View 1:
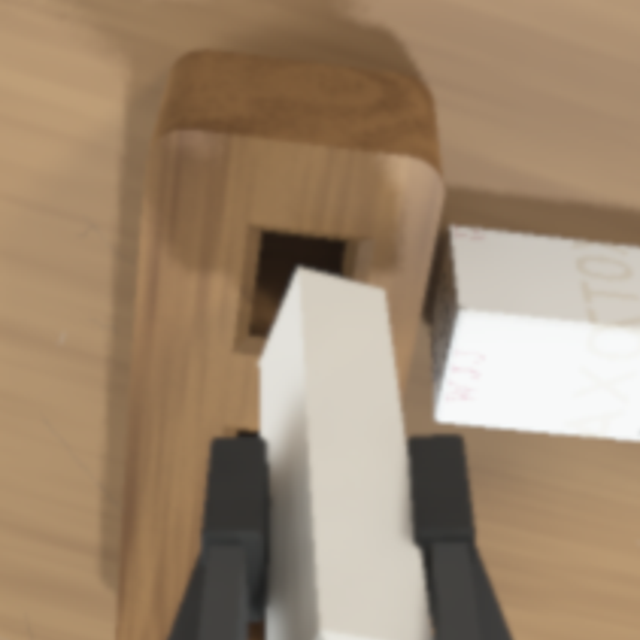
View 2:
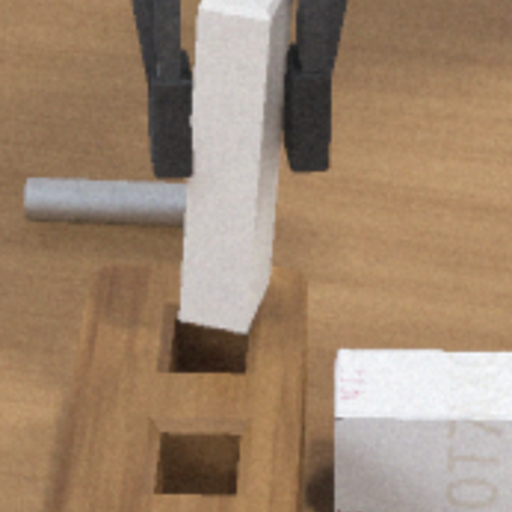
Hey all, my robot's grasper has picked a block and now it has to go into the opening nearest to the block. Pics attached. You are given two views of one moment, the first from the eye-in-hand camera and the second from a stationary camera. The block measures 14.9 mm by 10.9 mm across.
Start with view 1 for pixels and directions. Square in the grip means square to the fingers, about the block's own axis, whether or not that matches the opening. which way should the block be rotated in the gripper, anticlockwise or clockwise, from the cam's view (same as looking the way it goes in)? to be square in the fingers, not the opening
anticlockwise
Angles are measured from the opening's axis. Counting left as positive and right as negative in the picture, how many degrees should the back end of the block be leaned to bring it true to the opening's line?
4°
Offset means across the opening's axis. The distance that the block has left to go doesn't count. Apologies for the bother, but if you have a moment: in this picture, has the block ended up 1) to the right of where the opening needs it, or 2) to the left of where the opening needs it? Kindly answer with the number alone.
1
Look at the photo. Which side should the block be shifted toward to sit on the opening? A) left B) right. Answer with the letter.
A
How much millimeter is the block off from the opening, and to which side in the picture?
2.5 mm to the right
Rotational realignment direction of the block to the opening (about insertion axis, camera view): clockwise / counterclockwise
counterclockwise
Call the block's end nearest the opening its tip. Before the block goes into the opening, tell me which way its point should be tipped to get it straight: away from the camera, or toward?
Away
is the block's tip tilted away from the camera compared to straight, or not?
no
